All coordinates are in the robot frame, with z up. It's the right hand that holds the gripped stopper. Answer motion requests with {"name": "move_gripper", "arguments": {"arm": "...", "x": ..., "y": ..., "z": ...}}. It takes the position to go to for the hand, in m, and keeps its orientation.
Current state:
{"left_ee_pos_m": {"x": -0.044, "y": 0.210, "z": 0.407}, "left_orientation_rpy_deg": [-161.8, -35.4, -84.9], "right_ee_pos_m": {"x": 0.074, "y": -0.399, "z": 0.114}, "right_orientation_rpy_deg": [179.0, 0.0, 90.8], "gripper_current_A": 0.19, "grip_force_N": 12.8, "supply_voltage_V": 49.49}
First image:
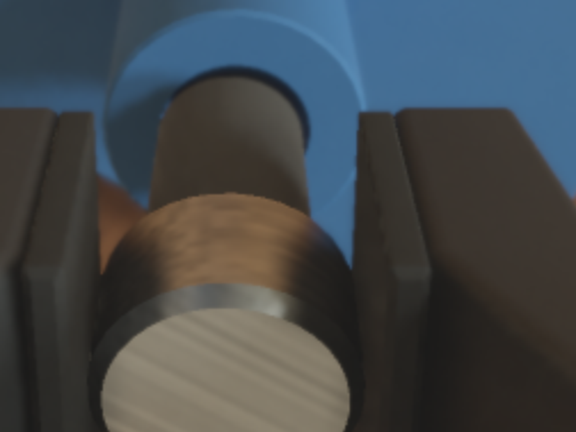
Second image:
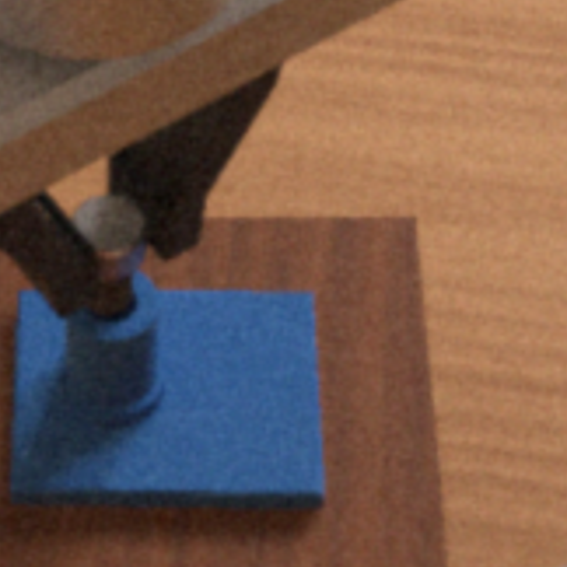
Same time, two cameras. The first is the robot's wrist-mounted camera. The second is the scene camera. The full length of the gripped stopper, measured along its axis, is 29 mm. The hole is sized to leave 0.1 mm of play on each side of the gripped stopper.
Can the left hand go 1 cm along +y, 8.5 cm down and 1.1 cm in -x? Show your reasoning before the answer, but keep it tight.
Now at {"x": -0.044, "y": 0.210, "z": 0.407}
Move by {"x": -0.011, "y": 0.010, "z": -0.085}
x: -0.044 - 0.011 = -0.055
y: 0.210 + 0.010 = 0.220
z: 0.407 - 0.085 = 0.322
Answer: {"name": "move_gripper", "arguments": {"arm": "left", "x": -0.055, "y": 0.220, "z": 0.322}}
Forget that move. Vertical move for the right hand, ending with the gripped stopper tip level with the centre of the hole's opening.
{"name": "move_gripper", "arguments": {"arm": "right", "x": 0.074, "y": -0.399, "z": 0.111}}
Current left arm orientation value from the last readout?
[-161.8, -35.4, -84.9]
